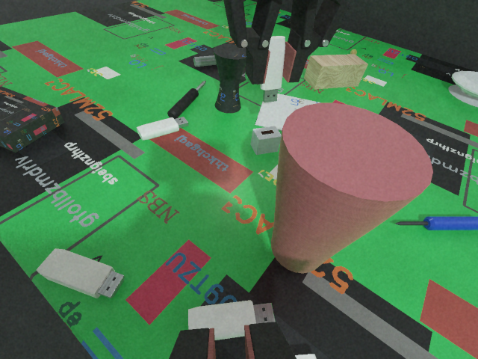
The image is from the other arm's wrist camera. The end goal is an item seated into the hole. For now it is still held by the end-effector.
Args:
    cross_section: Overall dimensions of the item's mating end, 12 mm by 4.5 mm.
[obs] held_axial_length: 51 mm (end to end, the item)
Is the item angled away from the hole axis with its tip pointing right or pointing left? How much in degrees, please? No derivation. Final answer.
Right, 7.2°

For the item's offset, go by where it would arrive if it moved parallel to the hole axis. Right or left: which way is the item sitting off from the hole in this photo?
left

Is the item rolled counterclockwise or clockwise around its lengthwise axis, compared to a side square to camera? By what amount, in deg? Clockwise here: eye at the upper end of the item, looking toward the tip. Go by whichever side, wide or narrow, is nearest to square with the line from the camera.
Unclear from this view: probably between 5.0° clockwise and 28.0° counterclockwise. A closer look or another angle would help.

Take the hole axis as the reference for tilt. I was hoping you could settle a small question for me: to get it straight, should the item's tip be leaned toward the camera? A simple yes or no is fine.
No

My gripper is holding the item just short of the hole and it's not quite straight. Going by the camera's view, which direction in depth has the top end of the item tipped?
Away from the camera

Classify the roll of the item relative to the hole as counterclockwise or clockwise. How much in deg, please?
Unclear from this view: probably between 17.0° clockwise and 16.0° counterclockwise. A closer look or another angle would help.

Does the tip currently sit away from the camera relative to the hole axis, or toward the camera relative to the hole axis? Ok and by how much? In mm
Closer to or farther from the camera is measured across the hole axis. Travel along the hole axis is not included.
Away, 0.1 mm
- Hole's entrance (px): (267, 132)
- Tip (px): (269, 101)
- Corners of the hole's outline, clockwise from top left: (260, 131), (272, 130), (274, 133), (262, 134)
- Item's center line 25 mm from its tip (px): (271, 72)
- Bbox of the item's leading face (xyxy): [262, 99, 277, 103]
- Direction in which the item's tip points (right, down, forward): [0.01, 0.75, 0.67]
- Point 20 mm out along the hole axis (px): (271, 115)
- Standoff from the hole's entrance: 33.7 mm
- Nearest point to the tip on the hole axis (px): (274, 101)
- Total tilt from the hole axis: 8.6°
